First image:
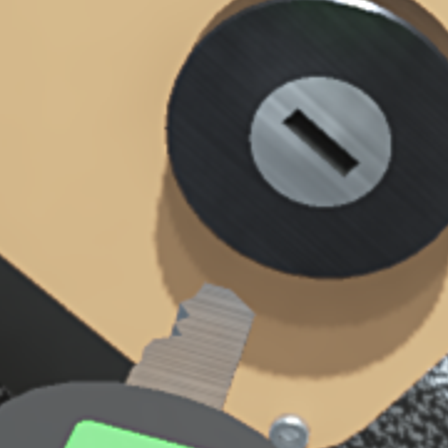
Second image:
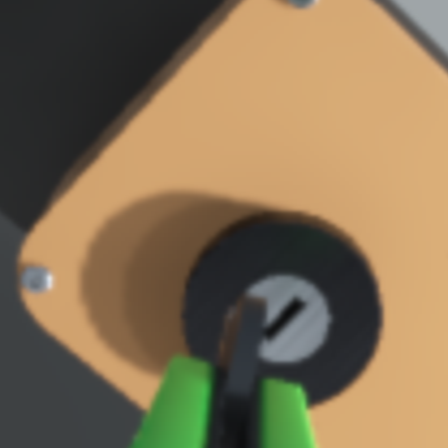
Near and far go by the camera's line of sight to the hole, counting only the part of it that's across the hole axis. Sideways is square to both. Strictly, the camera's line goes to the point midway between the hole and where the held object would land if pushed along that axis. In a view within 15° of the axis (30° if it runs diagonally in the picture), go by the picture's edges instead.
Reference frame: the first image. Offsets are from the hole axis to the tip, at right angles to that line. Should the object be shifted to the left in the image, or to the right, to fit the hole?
It should be shifted to the right.

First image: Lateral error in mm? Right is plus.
-4.3 mm

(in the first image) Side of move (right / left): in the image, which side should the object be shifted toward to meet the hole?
Right

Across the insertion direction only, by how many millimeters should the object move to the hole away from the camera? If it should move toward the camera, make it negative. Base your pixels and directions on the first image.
-9.0 mm

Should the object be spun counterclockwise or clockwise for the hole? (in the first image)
Clockwise

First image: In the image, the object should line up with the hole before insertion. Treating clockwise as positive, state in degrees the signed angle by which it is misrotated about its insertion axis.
-27°

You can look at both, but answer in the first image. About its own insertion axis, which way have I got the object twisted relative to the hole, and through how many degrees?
Counterclockwise, through 27 degrees.
